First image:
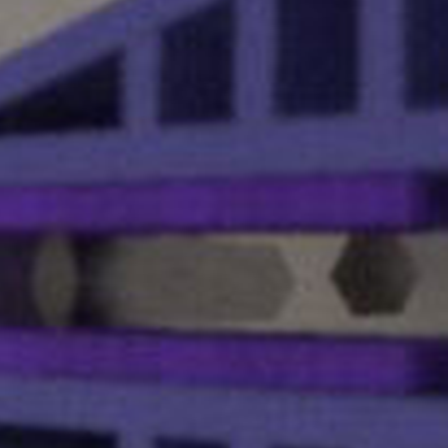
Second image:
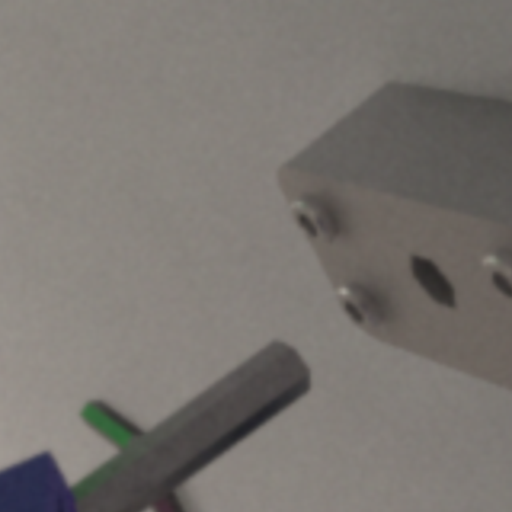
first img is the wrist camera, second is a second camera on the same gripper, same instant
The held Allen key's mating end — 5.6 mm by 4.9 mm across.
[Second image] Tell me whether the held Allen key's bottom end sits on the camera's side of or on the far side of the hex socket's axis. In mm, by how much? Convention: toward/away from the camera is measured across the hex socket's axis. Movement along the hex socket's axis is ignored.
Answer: far side, 2.9 mm

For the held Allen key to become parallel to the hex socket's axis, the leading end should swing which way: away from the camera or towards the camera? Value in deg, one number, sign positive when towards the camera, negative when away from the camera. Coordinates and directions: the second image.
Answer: +1.7

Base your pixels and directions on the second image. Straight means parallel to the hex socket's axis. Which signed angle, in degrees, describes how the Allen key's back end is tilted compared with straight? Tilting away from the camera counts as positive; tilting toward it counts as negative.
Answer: -1.7°

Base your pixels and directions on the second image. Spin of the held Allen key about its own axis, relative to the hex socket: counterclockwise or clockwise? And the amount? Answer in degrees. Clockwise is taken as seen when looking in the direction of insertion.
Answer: clockwise, 1.8 degrees

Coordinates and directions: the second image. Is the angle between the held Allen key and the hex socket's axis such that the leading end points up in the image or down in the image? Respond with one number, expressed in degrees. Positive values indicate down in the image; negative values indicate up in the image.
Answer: +3.1

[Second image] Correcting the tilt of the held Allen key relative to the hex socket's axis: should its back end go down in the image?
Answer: yes

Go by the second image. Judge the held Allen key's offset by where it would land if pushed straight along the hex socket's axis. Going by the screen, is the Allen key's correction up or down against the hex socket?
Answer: The correction is down on the screen.
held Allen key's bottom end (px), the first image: [255, 282]
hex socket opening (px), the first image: [374, 275]
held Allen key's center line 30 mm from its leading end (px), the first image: [65, 280]
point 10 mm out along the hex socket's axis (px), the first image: [329, 284]
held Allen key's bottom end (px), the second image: [295, 362]
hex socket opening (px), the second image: [433, 281]
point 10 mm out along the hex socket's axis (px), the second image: [350, 349]
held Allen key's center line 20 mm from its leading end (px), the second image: [121, 489]
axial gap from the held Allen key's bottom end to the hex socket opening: 13.8 mm
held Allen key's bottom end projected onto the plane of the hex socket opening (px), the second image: [408, 270]
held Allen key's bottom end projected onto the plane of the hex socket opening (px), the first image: [323, 270]

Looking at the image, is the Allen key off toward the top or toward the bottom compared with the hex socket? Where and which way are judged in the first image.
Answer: It's off toward the top of the image.

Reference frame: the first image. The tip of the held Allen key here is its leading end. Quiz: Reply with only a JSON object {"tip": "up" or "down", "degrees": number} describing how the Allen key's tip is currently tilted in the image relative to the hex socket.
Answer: {"tip": "down", "degrees": 3.5}
